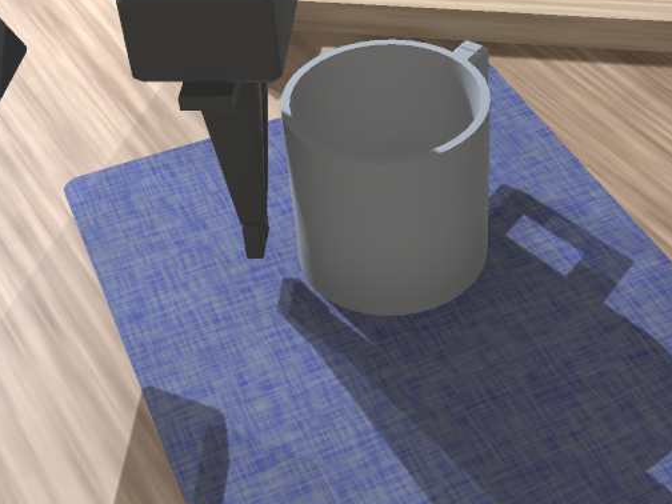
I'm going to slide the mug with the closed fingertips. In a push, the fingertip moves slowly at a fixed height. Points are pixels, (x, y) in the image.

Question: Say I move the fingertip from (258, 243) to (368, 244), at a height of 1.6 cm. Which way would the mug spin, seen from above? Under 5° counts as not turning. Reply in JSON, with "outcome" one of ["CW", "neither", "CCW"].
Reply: {"outcome": "CCW"}
